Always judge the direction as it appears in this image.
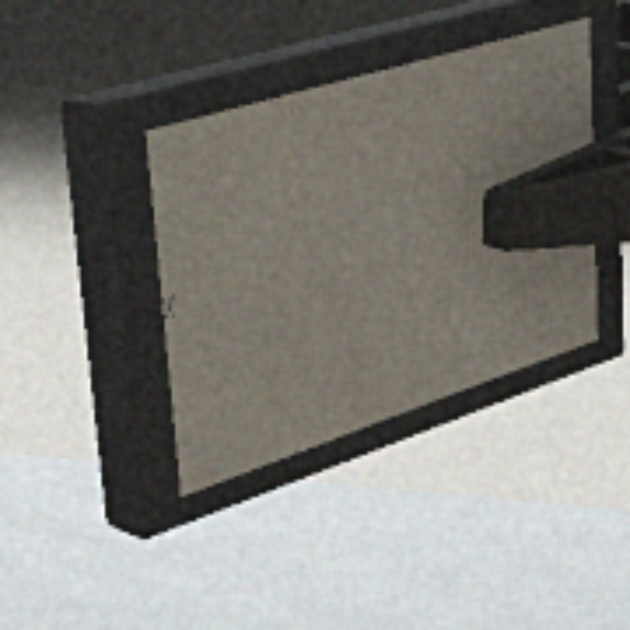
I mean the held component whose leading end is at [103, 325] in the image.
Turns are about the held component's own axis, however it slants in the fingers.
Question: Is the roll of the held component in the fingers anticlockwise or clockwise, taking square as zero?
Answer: Anticlockwise

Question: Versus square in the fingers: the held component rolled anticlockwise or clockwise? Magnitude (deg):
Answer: Anticlockwise, 7°
